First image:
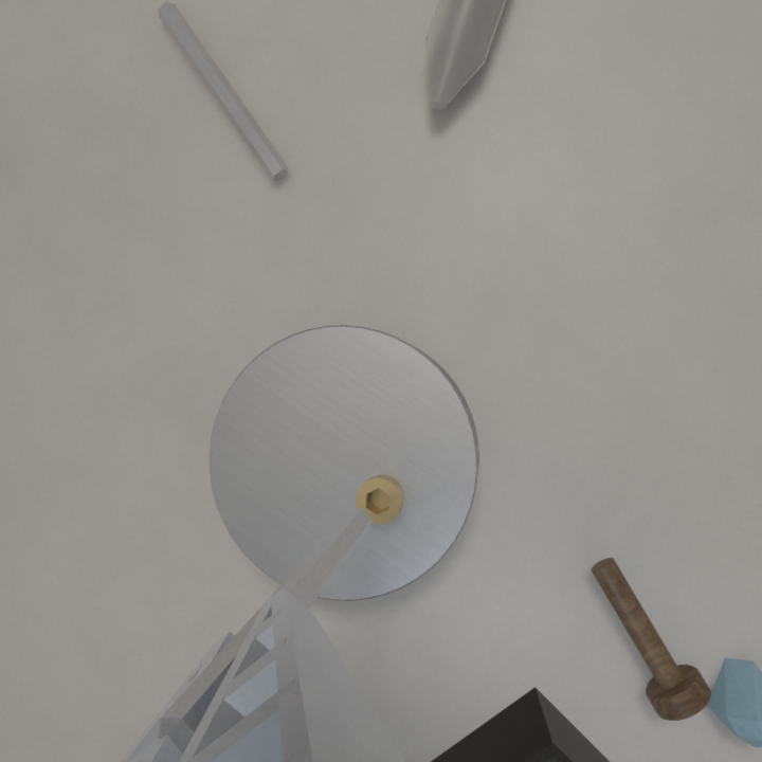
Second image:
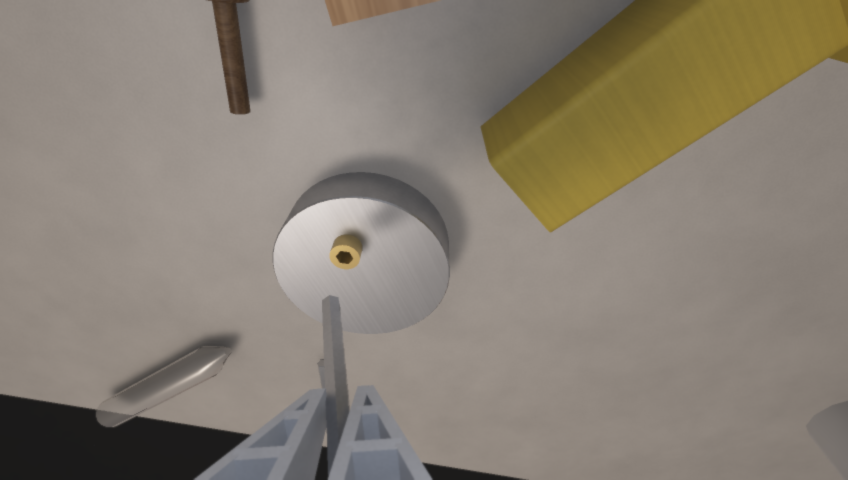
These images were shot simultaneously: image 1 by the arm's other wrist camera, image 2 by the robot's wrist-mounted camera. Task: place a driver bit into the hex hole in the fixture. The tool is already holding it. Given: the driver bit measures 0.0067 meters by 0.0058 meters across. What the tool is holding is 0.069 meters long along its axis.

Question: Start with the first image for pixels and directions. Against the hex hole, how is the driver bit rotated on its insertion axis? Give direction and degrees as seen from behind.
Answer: Clockwise 18.3°

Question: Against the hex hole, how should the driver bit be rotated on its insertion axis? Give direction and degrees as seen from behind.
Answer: Anticlockwise 18.3°

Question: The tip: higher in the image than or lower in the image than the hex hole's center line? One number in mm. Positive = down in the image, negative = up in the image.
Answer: -0.1

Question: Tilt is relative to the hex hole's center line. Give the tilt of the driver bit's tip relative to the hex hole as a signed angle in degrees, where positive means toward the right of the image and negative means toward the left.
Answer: +8.9°

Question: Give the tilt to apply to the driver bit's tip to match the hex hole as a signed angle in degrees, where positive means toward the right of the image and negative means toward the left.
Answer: -8.9°

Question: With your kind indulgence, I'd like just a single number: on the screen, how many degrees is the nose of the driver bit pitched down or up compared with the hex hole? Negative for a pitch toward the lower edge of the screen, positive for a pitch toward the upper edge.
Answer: +13.1°

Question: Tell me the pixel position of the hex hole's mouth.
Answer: [377, 501]

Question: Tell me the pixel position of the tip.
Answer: [358, 520]

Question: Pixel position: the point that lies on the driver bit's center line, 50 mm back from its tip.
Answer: [249, 650]

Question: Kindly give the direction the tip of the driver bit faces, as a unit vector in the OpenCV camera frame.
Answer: [0.30, -0.21, 0.93]

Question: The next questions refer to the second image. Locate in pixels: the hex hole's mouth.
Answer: [344, 257]

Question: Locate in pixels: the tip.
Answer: [330, 301]

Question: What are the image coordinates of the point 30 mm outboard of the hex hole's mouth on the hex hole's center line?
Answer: [328, 310]

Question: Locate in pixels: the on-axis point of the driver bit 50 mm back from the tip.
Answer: [339, 422]

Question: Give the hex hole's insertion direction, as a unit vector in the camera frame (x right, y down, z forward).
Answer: [0.03, -0.58, 0.82]

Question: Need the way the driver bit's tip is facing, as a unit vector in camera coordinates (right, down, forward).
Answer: [-0.23, -0.48, 0.84]

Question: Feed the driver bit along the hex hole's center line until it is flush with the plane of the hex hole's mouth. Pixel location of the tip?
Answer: [344, 257]

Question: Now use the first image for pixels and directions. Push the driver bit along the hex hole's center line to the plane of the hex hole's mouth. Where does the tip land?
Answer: [378, 501]
